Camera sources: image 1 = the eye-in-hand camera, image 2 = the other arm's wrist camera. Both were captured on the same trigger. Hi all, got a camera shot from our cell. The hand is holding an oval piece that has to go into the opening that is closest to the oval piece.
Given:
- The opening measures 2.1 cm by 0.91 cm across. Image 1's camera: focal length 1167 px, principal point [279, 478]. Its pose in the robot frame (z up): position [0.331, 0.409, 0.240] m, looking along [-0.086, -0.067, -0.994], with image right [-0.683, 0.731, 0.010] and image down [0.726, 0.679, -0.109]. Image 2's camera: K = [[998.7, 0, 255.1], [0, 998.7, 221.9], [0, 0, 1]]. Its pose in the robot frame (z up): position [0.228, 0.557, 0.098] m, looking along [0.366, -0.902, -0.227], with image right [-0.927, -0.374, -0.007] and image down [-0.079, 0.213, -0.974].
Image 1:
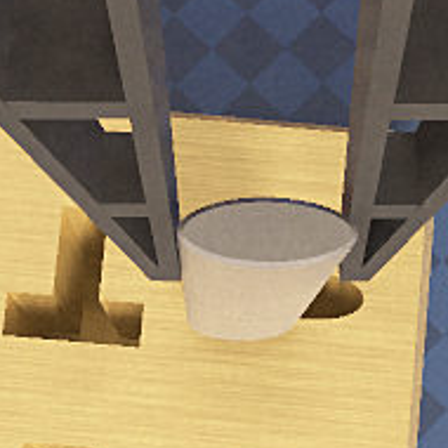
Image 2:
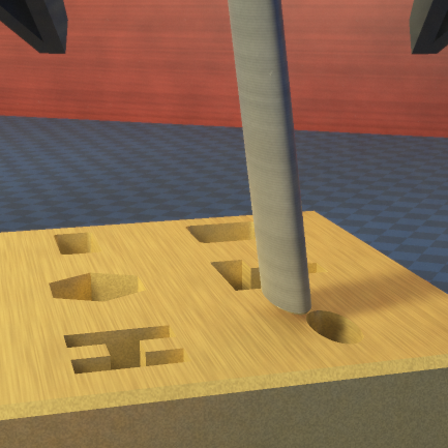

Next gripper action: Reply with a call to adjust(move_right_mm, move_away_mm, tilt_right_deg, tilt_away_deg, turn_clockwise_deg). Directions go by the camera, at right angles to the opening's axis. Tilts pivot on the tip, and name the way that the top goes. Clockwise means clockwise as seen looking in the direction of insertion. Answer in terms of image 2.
adjust(9.7, -8.6, 6, 6, 5)
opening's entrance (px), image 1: [306, 294]
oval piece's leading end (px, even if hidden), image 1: [241, 319]
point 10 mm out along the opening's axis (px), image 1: [308, 279]
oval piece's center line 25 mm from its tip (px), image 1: [246, 302]
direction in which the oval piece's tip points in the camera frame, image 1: [-0.07, -0.02, 1.00]
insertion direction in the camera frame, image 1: [-0.01, 0.11, 0.99]
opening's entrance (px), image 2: [334, 326]
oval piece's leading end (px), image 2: [286, 299]
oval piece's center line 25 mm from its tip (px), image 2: [273, 184]
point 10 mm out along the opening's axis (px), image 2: [334, 278]
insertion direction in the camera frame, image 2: [0.01, 0.97, 0.23]
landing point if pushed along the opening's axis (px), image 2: [286, 312]
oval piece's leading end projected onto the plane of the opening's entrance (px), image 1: [241, 323]
